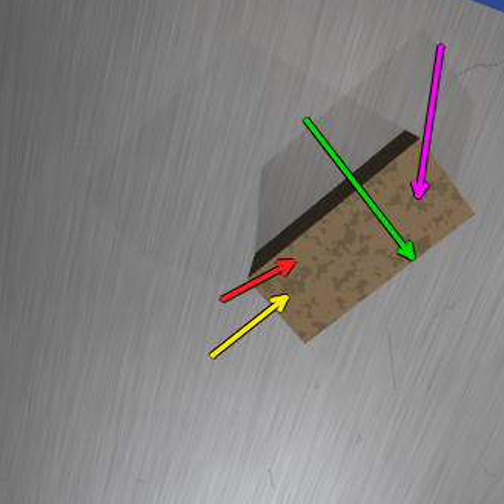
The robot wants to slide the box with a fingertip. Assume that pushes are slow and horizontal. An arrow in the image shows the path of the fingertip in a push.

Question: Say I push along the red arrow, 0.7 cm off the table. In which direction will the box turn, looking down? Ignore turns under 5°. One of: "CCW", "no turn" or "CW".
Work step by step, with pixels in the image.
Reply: The push goes from [222, 299] to [292, 262].
In the image, it goes mostly right.
The center of mass is at [355, 235]. Projected to the push's height, it's at [353, 229].
The push's line passes through the center of mass.
Pushing right, through the center of mass, slides it with almost no turn.
Answer: no turn
